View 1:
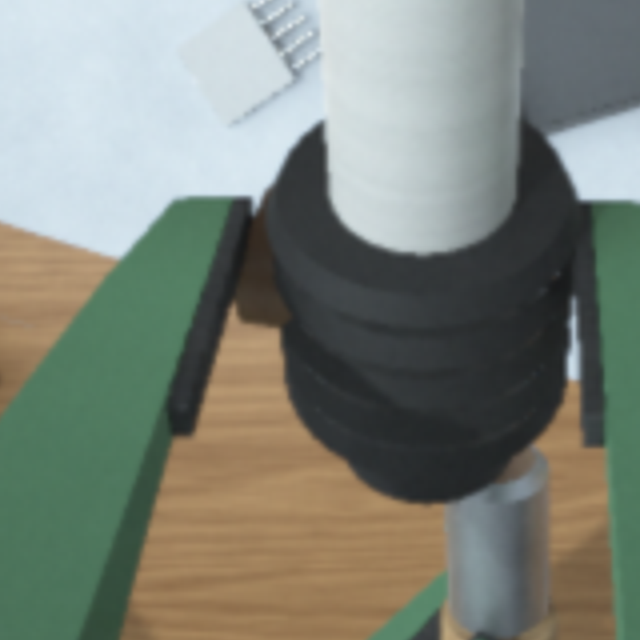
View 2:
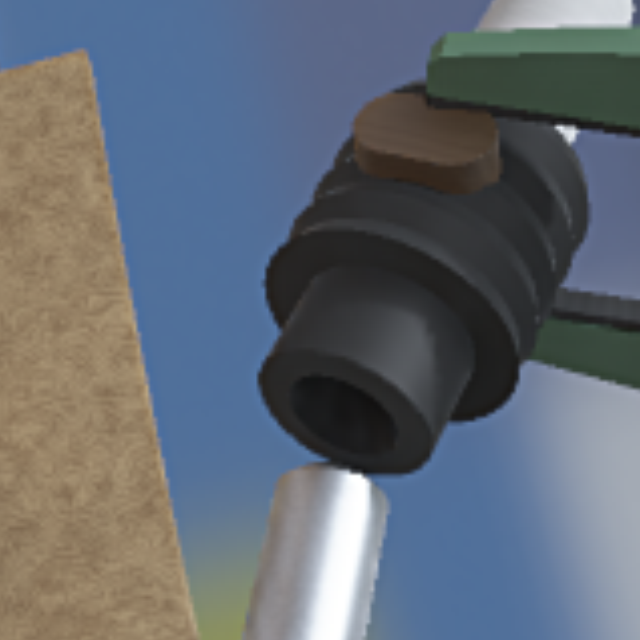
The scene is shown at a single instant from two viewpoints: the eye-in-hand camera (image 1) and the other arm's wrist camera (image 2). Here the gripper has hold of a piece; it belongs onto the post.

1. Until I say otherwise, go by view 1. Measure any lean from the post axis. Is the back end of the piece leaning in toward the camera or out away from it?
toward
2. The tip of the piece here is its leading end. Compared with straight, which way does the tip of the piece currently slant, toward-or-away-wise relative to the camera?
Away from the camera
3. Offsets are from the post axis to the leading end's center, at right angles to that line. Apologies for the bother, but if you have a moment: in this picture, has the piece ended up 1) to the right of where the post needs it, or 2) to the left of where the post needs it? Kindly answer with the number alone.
2
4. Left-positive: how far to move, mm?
-9.2 mm
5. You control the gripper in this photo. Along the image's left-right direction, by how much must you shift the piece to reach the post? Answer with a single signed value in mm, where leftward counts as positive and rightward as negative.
-9.2 mm
